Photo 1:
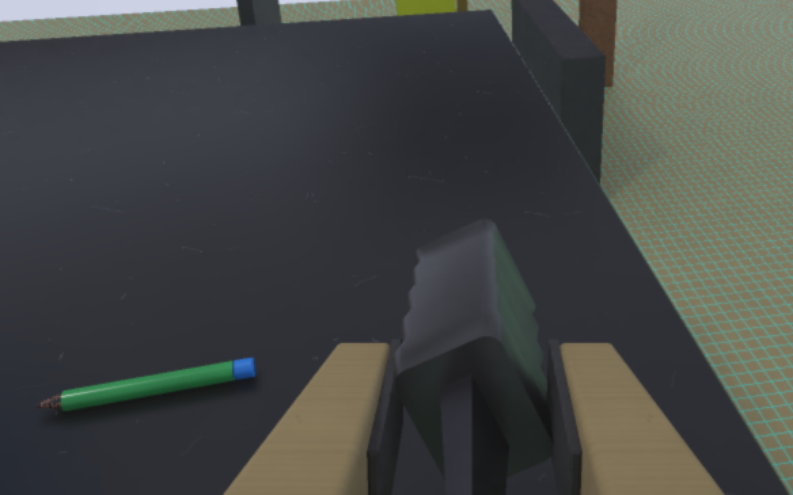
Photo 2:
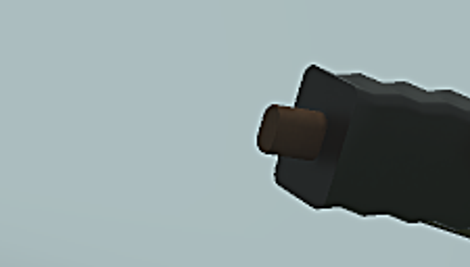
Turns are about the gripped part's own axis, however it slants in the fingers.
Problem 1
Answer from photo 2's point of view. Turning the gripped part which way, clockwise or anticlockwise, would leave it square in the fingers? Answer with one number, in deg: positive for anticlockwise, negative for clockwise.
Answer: 26
